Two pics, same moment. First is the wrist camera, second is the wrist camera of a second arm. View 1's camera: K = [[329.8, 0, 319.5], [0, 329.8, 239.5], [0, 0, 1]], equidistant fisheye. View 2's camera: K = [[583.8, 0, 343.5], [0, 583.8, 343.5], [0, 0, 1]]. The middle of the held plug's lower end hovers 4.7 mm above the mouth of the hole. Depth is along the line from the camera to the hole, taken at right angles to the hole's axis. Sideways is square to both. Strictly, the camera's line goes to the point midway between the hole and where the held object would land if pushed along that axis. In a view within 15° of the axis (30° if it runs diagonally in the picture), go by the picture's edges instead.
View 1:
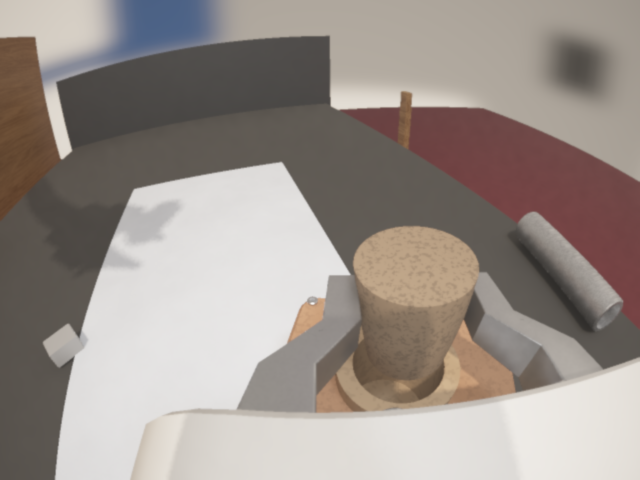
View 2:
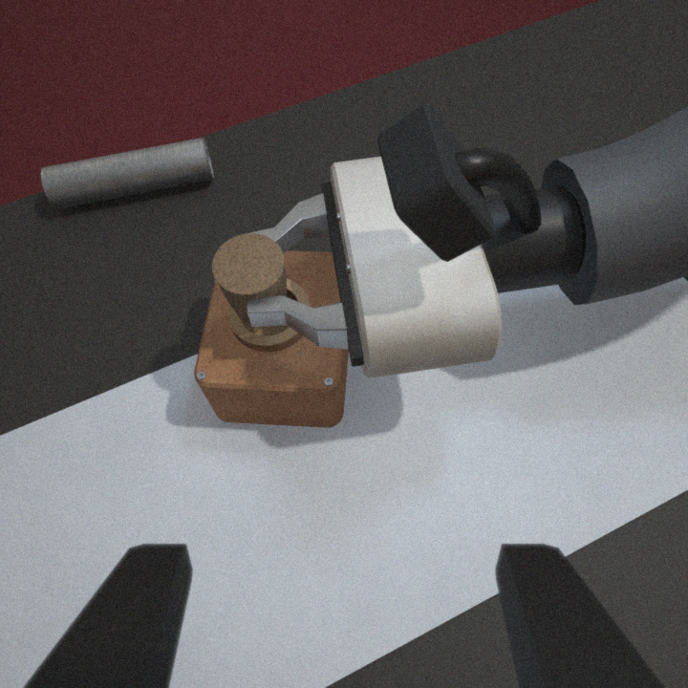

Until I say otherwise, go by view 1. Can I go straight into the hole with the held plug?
No. Tilt the held plug's rear end 4 deg to the right, pivoting on its lower end. Shift the held plug 0.9 mm to the left and 4.5 mm toward the viewer. Then guide it straight in.
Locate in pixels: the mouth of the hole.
(399, 362)
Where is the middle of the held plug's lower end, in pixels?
(406, 346)
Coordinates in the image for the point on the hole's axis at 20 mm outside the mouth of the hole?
(408, 327)
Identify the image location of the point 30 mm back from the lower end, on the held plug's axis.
(414, 285)
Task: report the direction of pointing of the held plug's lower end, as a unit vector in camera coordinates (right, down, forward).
[0.10, 0.82, 0.56]
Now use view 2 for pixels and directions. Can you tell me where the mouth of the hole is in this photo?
(268, 309)
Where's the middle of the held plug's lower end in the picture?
(260, 302)
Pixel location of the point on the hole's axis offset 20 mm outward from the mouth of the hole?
(263, 289)
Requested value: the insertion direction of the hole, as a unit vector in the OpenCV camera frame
[0.04, 0.50, 0.87]
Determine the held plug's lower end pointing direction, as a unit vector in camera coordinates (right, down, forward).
[0.02, 0.43, 0.90]
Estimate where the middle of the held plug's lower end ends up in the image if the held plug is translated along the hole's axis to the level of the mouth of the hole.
(261, 306)
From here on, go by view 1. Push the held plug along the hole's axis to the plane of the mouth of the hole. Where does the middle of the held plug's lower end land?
(404, 353)
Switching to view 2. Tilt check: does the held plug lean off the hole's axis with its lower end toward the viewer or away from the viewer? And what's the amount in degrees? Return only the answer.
Away, 5 deg
